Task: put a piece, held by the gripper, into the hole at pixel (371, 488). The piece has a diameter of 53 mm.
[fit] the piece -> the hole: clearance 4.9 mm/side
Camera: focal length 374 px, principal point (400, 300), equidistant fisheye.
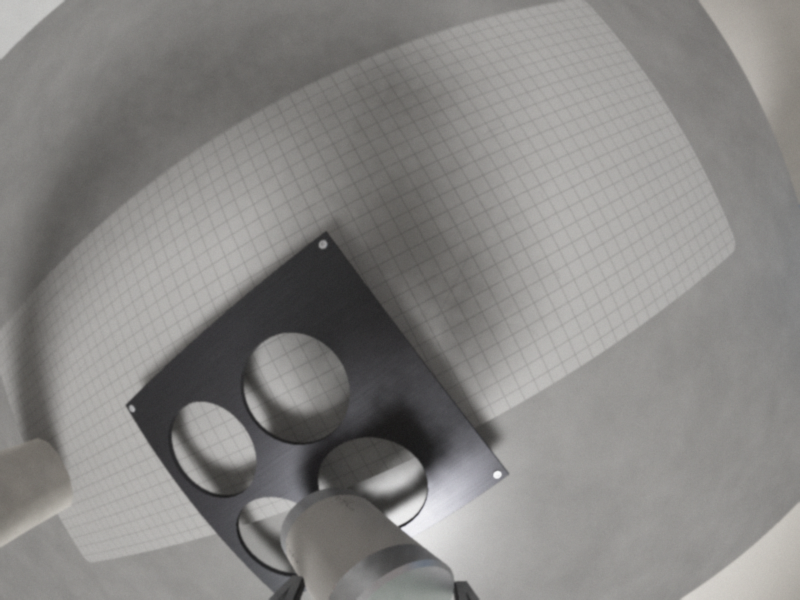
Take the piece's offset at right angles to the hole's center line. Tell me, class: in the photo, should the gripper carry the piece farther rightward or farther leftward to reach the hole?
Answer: It should carry it farther rightward.
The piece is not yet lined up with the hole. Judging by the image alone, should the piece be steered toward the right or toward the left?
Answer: Toward the right
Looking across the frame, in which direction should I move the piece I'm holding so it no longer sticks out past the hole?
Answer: To the right.
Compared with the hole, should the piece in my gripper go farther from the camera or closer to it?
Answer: It should go closer to the camera.
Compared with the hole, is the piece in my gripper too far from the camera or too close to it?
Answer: It's too far from the camera.
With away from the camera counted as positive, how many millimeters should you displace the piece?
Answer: -21 mm
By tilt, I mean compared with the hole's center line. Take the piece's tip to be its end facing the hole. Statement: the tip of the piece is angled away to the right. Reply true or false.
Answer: false
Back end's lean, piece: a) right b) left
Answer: a
